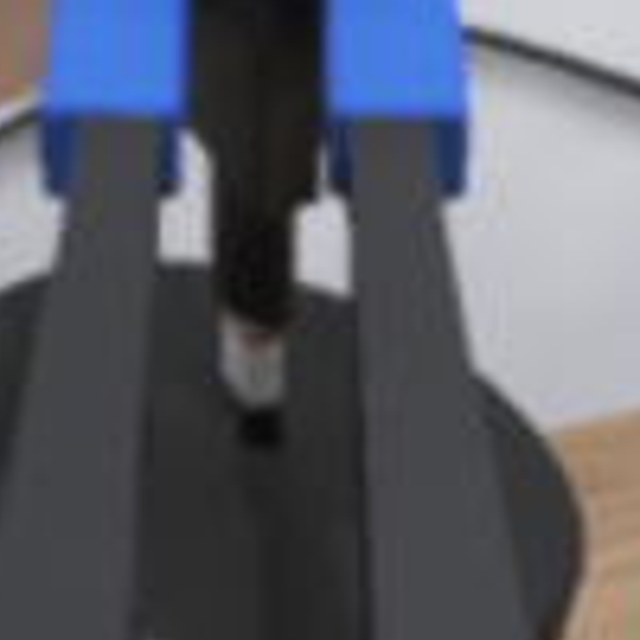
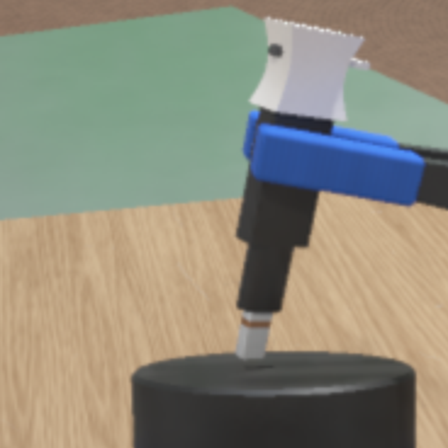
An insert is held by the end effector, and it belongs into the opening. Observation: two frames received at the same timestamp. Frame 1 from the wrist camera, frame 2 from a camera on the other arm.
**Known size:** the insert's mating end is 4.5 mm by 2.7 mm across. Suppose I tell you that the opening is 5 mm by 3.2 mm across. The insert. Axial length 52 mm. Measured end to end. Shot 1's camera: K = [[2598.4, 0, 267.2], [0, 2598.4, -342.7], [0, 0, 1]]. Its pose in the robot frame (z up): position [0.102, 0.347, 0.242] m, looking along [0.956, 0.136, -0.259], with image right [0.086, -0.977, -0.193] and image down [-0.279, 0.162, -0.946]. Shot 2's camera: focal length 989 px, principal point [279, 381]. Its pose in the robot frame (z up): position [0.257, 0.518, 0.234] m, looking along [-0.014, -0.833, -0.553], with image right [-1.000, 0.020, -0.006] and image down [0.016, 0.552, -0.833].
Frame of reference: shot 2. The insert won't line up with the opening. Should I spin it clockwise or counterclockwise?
Spin it 27° clockwise.
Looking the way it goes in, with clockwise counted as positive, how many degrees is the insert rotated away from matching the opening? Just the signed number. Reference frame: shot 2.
-27
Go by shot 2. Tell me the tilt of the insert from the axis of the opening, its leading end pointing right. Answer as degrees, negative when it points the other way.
-12
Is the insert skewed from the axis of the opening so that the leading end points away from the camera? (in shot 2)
Yes
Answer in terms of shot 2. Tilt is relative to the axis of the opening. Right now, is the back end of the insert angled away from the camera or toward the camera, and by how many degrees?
Toward the camera, 12 degrees
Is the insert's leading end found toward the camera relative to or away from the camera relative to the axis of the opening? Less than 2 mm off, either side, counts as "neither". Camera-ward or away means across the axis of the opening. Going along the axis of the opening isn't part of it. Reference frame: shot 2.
neither
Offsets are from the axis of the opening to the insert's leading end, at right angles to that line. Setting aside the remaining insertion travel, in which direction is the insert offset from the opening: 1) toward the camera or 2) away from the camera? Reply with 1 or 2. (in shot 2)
1
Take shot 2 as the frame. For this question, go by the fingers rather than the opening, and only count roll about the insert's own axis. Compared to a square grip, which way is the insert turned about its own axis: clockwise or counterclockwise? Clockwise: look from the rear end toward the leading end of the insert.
Counterclockwise
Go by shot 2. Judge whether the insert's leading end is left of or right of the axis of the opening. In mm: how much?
1.7 mm left
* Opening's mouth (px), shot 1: [262, 427]
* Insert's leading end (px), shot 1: [252, 382]
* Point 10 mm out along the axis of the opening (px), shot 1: [297, 303]
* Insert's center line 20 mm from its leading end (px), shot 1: [253, 153]
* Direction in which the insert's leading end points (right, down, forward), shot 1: [-0.01, 0.88, 0.47]
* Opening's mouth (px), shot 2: [259, 367]
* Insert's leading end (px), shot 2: [249, 355]
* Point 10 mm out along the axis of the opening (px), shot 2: [258, 307]
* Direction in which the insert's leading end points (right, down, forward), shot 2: [-0.19, 0.92, 0.35]
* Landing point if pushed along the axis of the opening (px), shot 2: [249, 368]
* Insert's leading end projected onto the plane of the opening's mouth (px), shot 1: [244, 408]
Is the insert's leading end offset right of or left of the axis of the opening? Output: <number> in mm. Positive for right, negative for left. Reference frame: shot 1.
-1.5
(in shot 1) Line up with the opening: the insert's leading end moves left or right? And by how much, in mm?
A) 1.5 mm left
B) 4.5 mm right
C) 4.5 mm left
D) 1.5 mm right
D
